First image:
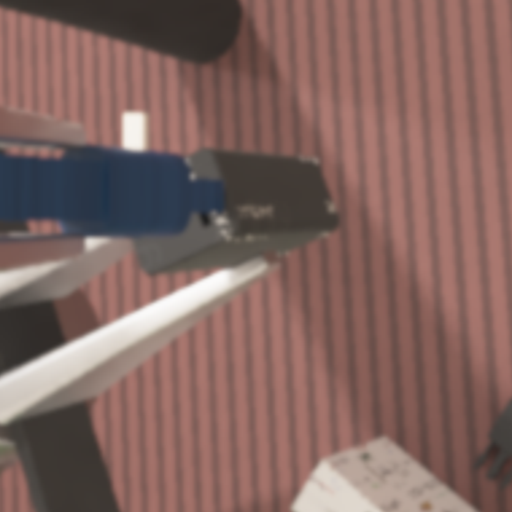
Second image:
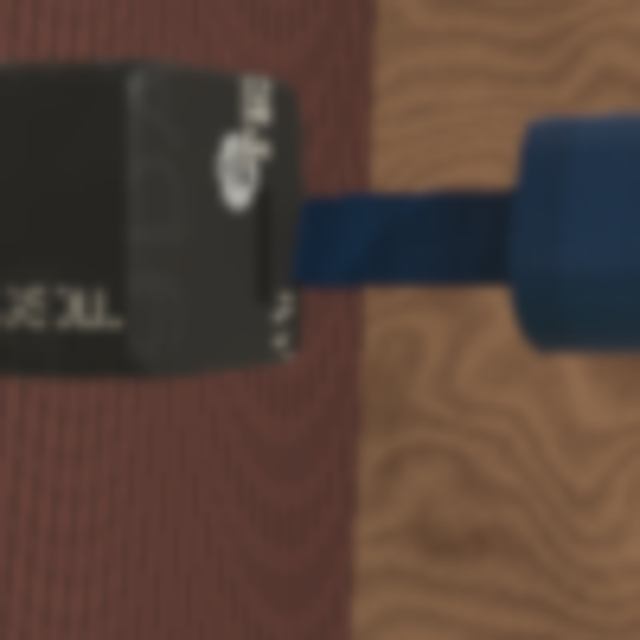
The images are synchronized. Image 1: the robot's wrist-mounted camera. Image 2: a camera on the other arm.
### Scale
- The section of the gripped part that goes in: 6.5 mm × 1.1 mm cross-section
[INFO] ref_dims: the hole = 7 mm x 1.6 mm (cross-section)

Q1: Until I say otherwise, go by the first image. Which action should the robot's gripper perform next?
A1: Turn the gripped part 23 degrees counterclockwise, as seen from its rear end. Shift the gripped part 2.3 mm down in the image and 4.8 mm away from the camera. Then guide it straight in.
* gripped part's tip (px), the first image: (221, 196)
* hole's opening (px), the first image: (201, 208)
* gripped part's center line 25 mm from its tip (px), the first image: (136, 193)
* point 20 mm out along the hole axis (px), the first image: (136, 209)
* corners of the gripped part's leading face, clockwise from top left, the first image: (219, 182), (223, 182), (223, 211), (219, 211)
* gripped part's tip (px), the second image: (299, 242)
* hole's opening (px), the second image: (264, 246)
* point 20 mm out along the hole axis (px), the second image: (560, 246)
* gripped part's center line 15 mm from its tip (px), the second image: (510, 236)
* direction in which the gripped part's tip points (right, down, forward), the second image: [-0.93, 0.03, 0.37]
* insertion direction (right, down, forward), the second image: [-0.94, 0.00, 0.35]
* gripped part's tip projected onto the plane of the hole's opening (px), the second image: (296, 242)
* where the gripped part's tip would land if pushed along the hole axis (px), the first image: (222, 196)
